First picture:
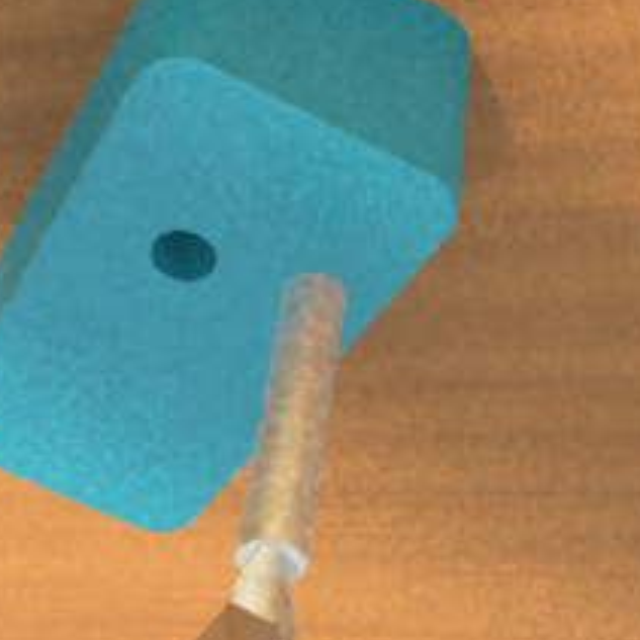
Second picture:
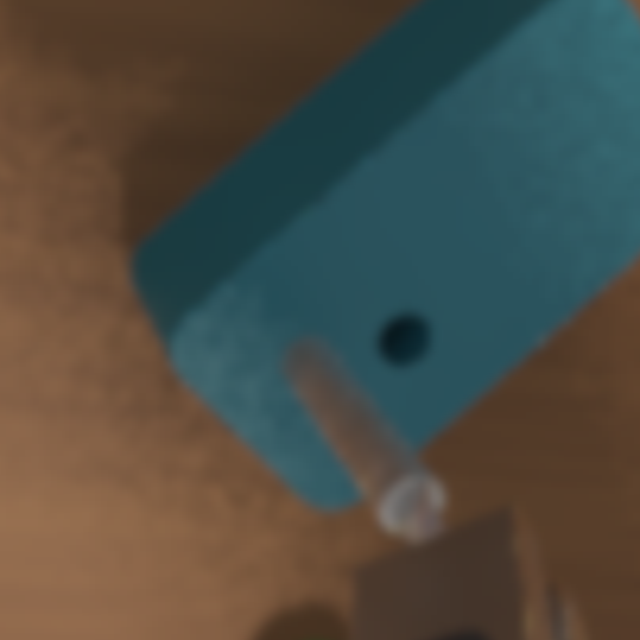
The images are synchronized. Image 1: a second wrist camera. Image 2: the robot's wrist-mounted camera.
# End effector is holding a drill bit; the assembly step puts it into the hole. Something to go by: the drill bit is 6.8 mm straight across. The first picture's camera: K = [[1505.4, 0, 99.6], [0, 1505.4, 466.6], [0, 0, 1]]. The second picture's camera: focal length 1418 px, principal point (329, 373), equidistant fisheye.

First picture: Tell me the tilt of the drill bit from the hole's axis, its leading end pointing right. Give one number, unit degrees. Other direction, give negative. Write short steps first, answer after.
Leading end at (315, 291)
30 mm back along its center line: (280, 502)
If it were straight, that would be at (283, 504)
The difference has a component of 3.7 px left
At about 10.34 px/mm, that's 3.7 / 10.34 = 0.4 mm
Its tail end leans asin(0.4 / 30) = 1° that way, so its leading end points right
=> 1
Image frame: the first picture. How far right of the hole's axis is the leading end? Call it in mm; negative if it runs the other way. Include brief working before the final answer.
Leading end at (315, 291), hole at (183, 256)
Gap along the axis ≈ 8.2 mm
Pushed straight in, it lands at (322, 241)
Its miss has a component of 134.1 px right
Scale that way ≈ 8.72 px/mm
Offset = 134.1 / 8.72 = 15.4 mm
=> 15.4
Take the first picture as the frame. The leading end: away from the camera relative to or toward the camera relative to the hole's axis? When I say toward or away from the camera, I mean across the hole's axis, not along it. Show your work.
The first picture: leading end at (315, 291), hole at (183, 256)
The second picture: leading end at (306, 359), hole at (404, 340)
Let g be the gap along the axis, d the offset away from the first picture's camera, and s the offset to the right in the first picture
s ≈ 15.4 mm
In the first picture it looks 0.5 mm out along the axis: 0.69 g + 0.72 d - 0.05 s = 0.5
In the second picture it looks -10.7 mm across the axis (right is positive): 0.95 d - 0.32 s = -10.7
Solving: g = 8.2 mm, d = -6.1 mm
=> Toward
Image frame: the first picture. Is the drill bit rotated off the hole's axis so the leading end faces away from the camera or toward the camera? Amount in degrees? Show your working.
Leading end at (315, 291)
30 mm back along its center line: (280, 502)
If it were straight, that would be at (283, 504)
The difference has a component of 1.2 px toward the camera
At about 6.36 px/mm, that's 1.2 / 6.36 = 0.2 mm
Its tail end leans asin(0.2 / 30) = 0° that way
=> 0 degrees
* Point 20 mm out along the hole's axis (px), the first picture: (154, 381)
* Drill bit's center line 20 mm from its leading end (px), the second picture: (358, 431)
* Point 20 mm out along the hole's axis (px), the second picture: (461, 403)
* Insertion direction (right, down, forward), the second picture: [-0.30, -0.40, 0.86]
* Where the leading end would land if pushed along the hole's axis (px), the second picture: (287, 334)
